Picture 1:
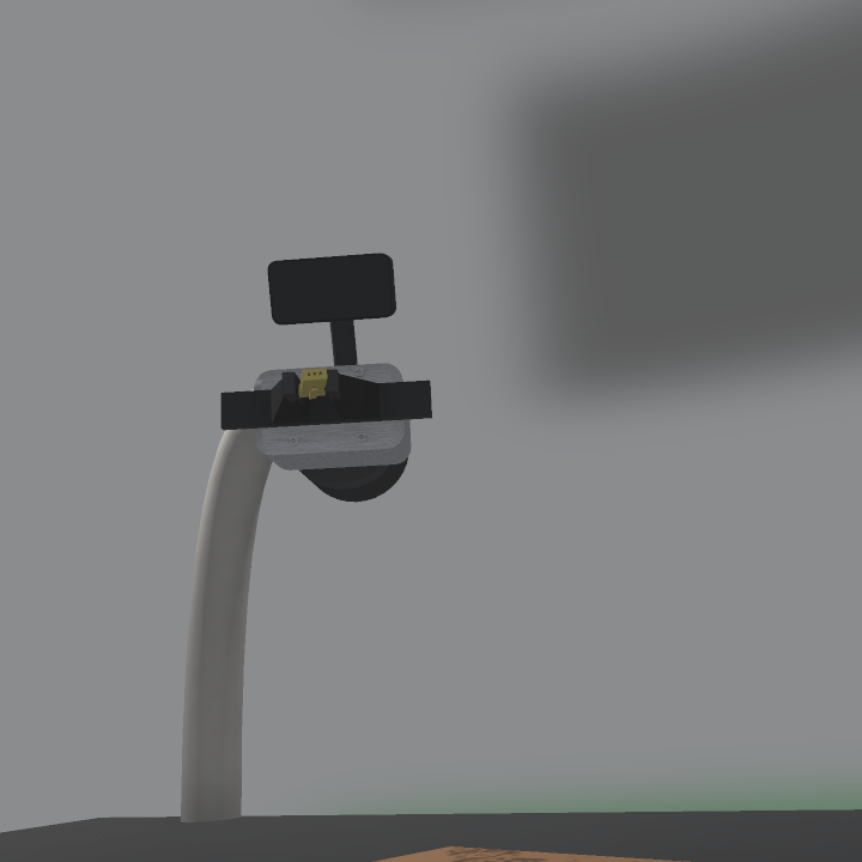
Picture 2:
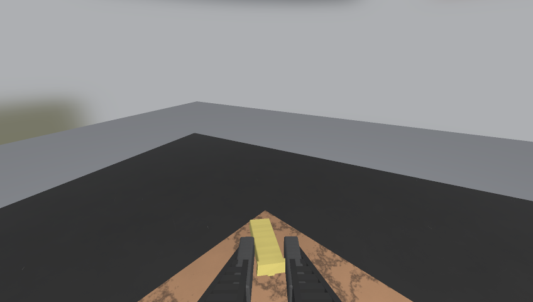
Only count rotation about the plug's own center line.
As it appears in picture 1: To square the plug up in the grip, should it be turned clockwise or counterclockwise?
clockwise
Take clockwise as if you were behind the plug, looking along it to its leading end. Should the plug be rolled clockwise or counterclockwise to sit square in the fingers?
counterclockwise
